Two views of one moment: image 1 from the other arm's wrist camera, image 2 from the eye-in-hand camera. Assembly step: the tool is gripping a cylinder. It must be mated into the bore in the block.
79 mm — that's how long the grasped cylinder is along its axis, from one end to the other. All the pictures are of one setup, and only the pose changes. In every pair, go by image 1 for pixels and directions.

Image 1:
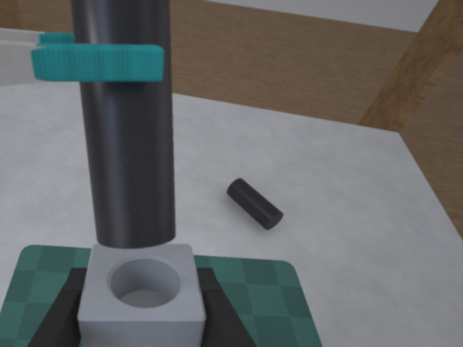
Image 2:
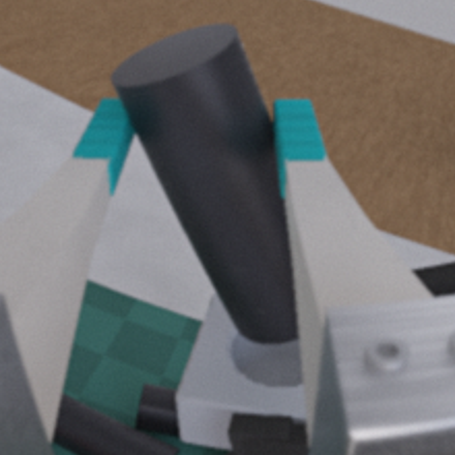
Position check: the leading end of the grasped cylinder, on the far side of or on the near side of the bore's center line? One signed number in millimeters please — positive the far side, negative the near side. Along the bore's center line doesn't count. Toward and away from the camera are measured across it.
-1
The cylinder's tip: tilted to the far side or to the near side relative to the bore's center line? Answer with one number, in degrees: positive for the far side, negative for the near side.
-19.5
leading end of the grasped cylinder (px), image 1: (136, 236)

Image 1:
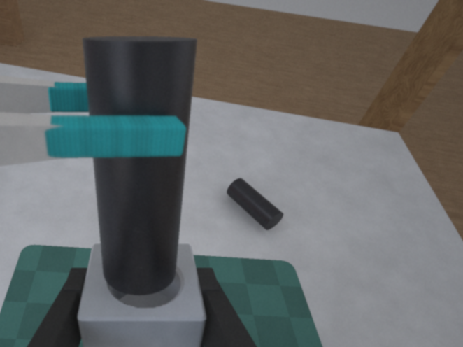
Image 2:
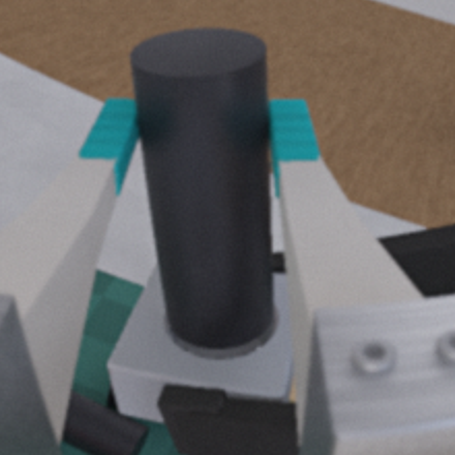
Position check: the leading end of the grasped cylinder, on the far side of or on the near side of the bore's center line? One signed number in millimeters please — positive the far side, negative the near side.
0
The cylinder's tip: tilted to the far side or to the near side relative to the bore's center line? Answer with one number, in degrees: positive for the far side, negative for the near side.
-1.9
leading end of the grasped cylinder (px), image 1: (139, 269)

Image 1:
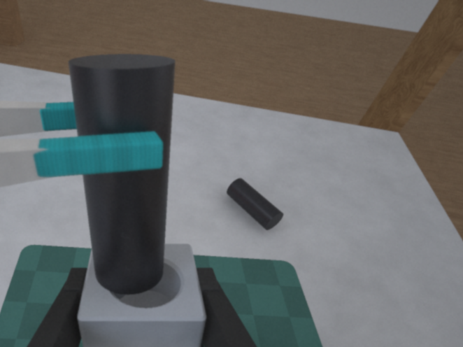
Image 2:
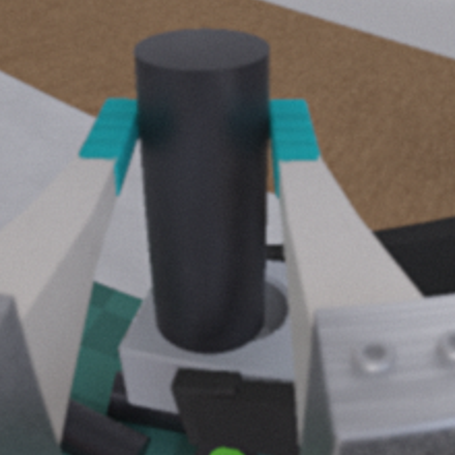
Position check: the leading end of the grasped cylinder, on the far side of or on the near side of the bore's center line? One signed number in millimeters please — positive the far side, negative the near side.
6
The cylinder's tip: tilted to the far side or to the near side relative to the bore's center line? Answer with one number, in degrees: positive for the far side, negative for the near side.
0.0
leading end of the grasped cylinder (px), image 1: (129, 269)

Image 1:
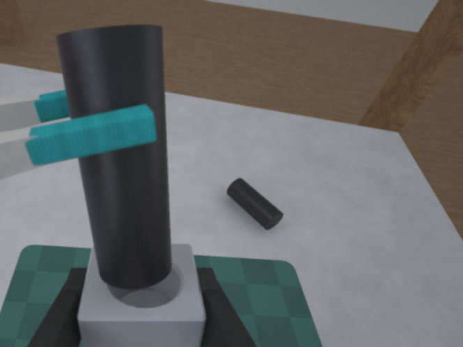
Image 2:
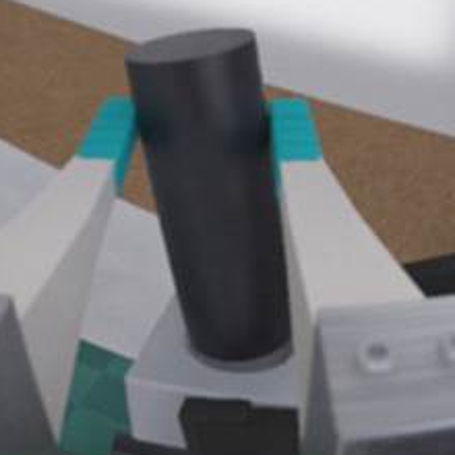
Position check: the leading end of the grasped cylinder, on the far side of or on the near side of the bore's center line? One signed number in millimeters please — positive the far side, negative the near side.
-1
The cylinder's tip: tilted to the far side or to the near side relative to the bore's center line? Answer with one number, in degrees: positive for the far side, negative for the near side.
-7.9
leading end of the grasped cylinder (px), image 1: (135, 267)

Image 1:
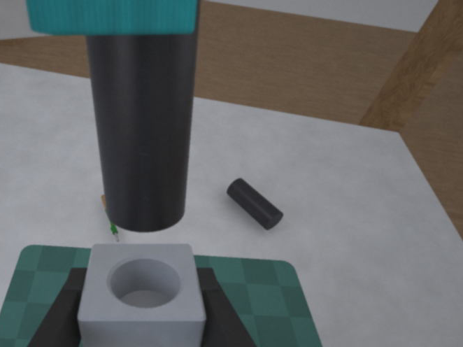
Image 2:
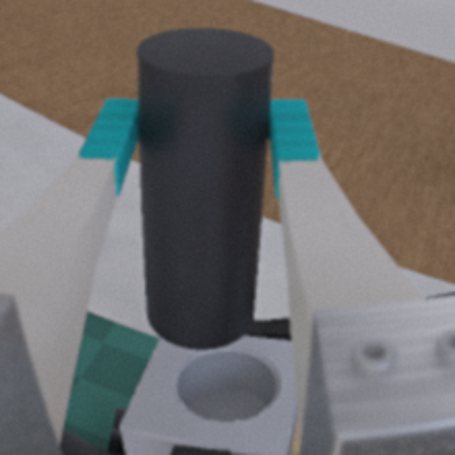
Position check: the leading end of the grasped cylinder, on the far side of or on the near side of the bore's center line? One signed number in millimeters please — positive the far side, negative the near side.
7
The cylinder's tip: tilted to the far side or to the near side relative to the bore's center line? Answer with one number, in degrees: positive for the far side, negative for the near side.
3.0
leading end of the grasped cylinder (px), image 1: (145, 208)

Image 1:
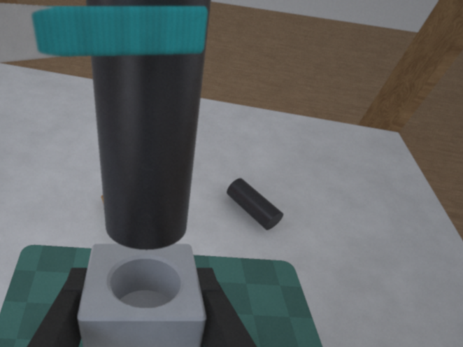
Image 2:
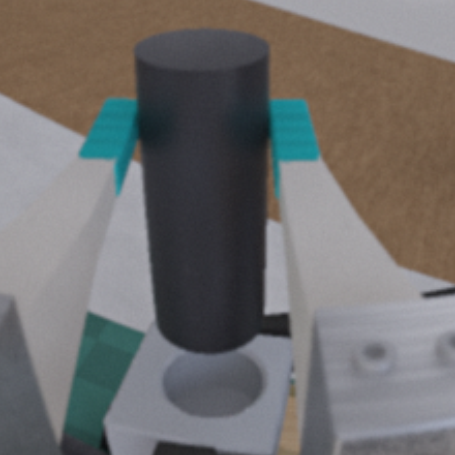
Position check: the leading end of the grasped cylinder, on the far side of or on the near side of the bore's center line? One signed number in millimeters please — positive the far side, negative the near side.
0
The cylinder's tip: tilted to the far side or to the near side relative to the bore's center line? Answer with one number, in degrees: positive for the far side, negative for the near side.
0.0
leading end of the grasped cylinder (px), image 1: (146, 225)
